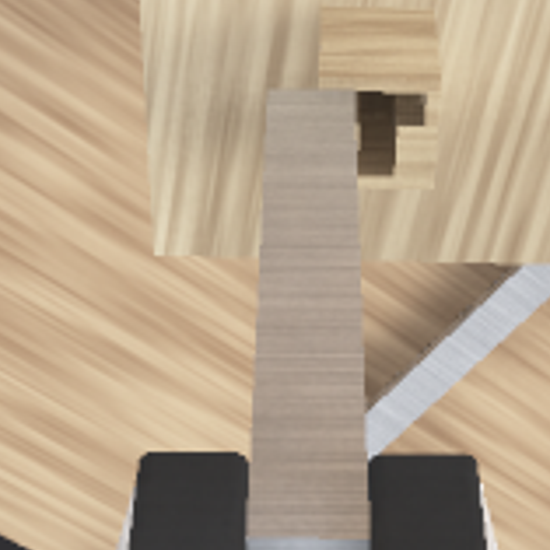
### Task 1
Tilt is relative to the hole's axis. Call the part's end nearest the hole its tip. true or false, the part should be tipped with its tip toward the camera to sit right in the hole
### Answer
false
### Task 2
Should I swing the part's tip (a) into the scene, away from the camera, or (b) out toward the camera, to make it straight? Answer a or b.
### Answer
a
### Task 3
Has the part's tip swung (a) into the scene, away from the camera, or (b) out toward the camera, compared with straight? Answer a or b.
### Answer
b
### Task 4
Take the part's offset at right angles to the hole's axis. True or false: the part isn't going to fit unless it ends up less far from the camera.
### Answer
False
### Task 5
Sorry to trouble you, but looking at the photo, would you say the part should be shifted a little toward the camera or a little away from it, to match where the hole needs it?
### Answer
away
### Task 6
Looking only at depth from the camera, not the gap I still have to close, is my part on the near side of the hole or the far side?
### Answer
It's on the near side.
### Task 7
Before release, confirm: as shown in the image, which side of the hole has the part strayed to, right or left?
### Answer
Left
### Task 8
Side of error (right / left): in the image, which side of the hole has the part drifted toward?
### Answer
Left
